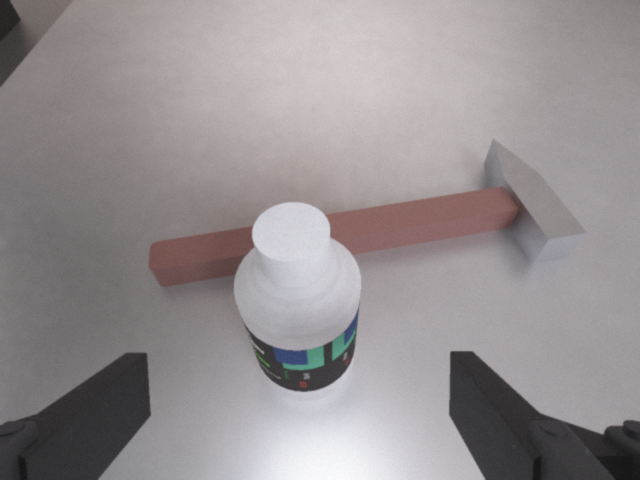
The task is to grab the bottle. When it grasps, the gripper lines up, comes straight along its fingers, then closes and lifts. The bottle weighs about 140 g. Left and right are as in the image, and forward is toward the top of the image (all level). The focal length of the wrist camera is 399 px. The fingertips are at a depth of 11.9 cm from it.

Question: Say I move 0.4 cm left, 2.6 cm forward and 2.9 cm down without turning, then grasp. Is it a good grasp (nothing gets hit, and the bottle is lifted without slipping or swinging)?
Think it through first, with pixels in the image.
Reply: Open fingertips: [183, 344] and [409, 343]
Their height above the table: 6.7 cm
Way in: clear.
The fingers overlap it by 0.7 cm from their tips.
They meet a corner or a slope.
That's too steep for friction to hold.
Answer: No.

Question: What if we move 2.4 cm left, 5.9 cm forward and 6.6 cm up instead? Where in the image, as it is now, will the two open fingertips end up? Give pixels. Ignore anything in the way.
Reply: [30, 76] and [368, 69]

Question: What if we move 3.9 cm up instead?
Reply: [86, 324] and [489, 321]
